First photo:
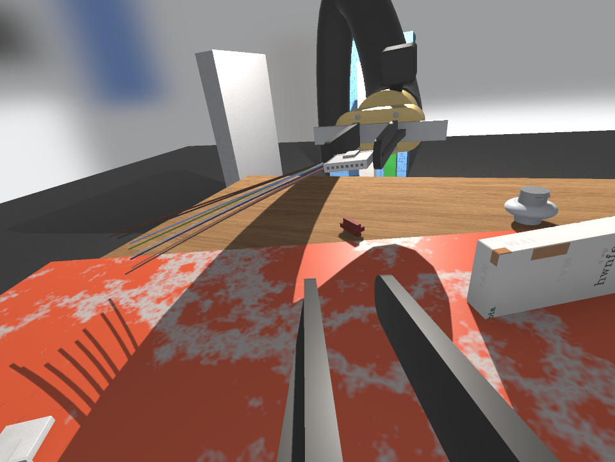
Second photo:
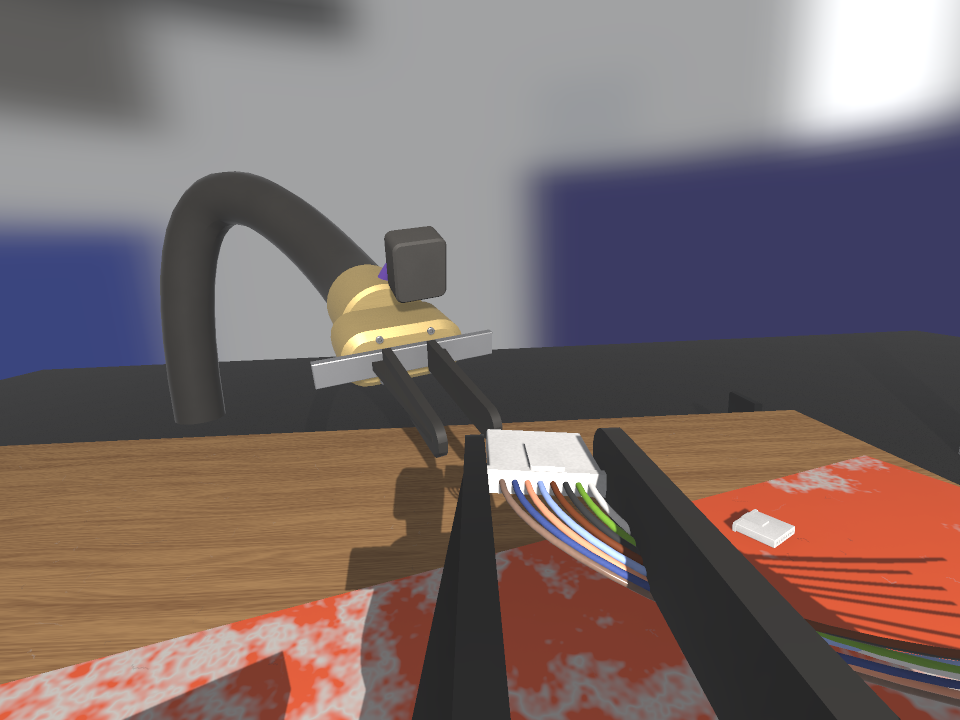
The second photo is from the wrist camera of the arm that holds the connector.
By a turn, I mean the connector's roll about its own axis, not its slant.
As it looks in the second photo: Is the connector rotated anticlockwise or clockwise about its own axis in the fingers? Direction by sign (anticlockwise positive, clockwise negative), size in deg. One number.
-5.5
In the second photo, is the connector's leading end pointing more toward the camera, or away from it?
away
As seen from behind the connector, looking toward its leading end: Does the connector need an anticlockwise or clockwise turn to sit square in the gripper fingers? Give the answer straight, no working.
anticlockwise
